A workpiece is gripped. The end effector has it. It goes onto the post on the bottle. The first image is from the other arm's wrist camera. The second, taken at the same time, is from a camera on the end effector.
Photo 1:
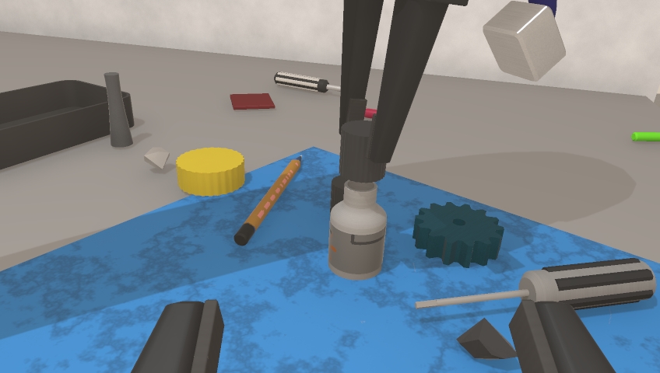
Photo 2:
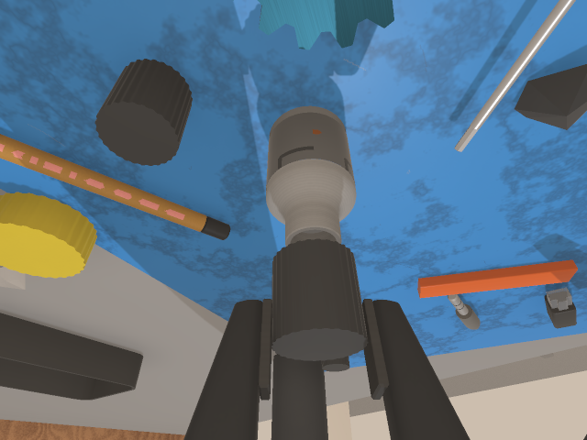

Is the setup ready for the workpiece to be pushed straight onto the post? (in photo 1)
Yes. It's lined up and straight, so guide it straight on.
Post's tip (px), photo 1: (360, 184)
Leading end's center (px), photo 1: (361, 172)
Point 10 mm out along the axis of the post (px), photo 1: (362, 167)
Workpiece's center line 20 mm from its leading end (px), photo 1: (365, 135)
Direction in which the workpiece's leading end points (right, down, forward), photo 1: [-0.05, 0.89, 0.45]
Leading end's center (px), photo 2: (313, 262)
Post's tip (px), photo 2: (313, 243)
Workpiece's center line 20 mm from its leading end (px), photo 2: (318, 330)
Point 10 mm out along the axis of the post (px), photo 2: (314, 272)
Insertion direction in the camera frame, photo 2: [-0.01, -0.78, 0.62]
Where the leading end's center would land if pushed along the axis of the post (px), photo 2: (312, 243)
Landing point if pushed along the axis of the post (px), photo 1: (361, 184)
